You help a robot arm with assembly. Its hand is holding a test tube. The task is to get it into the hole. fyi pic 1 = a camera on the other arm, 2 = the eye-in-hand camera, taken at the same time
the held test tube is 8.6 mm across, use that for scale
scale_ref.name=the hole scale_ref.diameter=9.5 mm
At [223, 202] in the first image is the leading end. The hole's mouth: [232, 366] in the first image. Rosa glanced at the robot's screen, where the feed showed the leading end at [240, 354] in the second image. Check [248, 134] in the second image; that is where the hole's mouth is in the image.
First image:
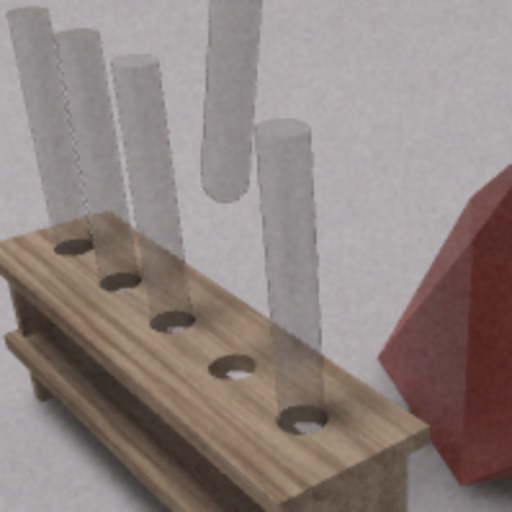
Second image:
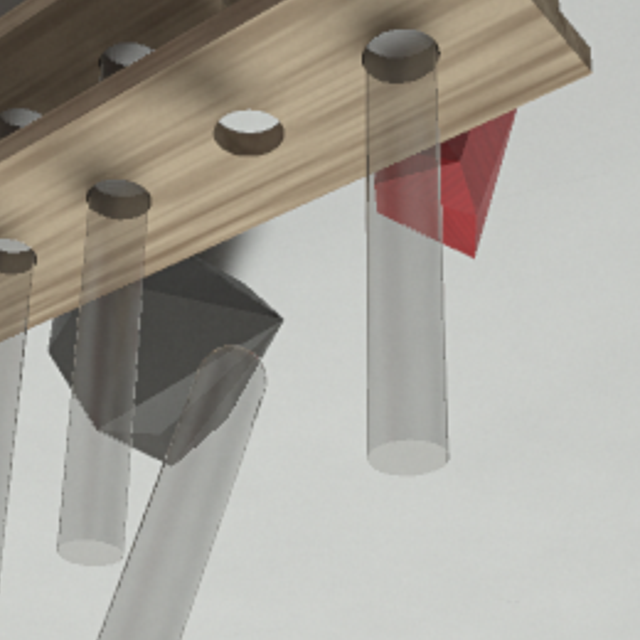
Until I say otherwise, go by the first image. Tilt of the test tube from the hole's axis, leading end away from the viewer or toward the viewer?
toward
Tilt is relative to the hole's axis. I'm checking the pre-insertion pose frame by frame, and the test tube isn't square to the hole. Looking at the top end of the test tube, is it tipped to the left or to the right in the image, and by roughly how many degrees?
To the right, about 9°
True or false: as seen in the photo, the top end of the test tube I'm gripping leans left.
False
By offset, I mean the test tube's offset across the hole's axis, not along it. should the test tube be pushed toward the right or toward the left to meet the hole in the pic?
toward the left
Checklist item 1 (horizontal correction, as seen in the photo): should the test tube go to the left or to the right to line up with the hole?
Left
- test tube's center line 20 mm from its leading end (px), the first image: [230, 88]
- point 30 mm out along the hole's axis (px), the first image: [217, 229]
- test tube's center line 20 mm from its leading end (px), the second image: [194, 485]
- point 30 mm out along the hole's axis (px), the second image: [241, 325]
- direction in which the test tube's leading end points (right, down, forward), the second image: [0.31, -0.81, 0.49]
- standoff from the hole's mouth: 3.53 cm
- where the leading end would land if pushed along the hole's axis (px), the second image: [249, 125]
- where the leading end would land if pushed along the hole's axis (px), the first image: [240, 366]
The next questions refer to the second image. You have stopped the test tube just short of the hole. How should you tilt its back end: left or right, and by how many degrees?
Right, 14°
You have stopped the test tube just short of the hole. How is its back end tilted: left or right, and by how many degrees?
Left, 14°
